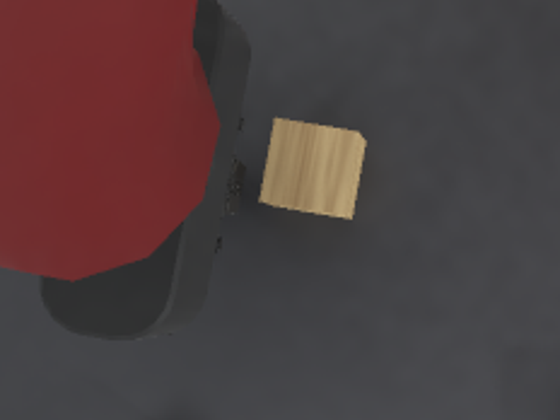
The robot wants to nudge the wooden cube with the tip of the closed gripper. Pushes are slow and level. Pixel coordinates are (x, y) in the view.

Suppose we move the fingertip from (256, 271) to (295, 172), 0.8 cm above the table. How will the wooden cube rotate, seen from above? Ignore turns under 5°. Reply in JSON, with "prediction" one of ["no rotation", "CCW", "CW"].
{"prediction": "CW"}
